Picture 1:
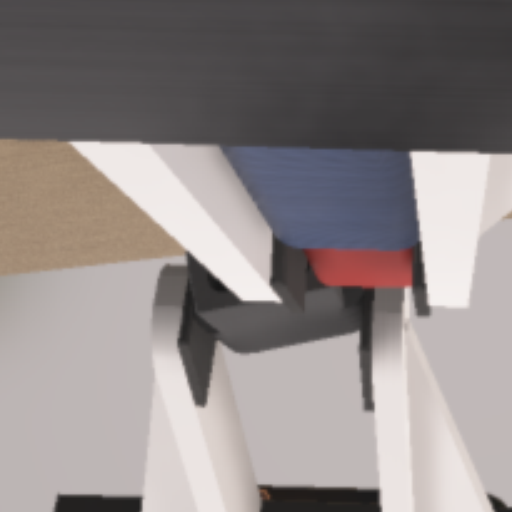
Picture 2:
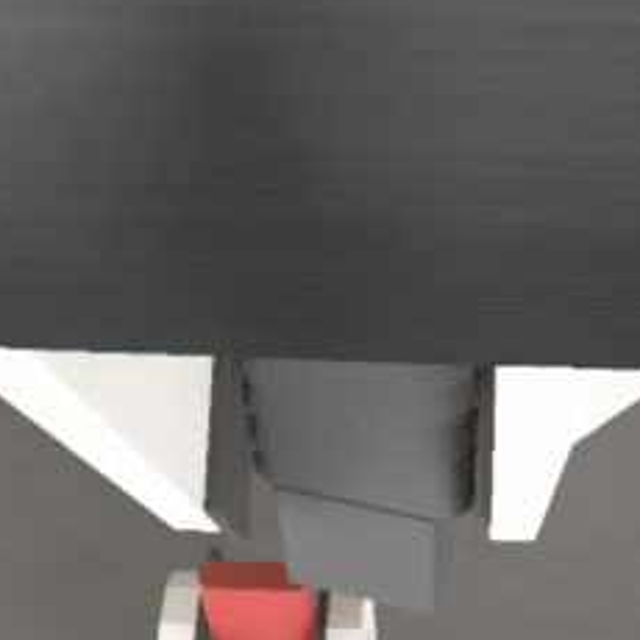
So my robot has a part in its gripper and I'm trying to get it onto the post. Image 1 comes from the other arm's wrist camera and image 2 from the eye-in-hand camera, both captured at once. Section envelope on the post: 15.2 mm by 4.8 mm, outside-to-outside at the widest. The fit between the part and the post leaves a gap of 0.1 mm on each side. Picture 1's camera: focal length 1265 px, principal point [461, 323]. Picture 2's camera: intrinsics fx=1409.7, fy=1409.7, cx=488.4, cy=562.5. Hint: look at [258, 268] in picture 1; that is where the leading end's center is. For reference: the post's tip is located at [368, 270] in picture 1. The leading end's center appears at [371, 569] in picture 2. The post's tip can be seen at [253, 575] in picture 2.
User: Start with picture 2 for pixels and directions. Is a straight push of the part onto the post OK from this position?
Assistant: No. Roll the part 13 degrees anticlockwise, as seen from its back end. Shift the part 16 mm to the left and 3 mm further from the camera. Then push it straight on.
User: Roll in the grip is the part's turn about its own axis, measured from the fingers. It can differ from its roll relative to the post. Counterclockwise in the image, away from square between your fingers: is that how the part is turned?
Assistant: No
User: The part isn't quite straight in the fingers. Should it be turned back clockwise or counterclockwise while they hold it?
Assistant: It should be turned back counterclockwise, 13 degrees.
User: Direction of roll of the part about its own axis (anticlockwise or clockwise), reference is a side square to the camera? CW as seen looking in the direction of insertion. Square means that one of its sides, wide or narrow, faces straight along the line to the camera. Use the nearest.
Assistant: clockwise
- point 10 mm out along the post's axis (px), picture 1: [372, 283]
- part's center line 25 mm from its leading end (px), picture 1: [281, 297]
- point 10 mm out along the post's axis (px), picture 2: [245, 532]
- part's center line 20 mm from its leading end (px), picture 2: [365, 479]
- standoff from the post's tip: 2 mm
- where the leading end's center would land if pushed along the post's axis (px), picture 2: [372, 577]
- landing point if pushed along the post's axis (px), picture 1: [256, 265]
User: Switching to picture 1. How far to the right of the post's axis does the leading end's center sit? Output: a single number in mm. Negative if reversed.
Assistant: -16
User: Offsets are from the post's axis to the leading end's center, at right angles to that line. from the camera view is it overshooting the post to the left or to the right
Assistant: to the left
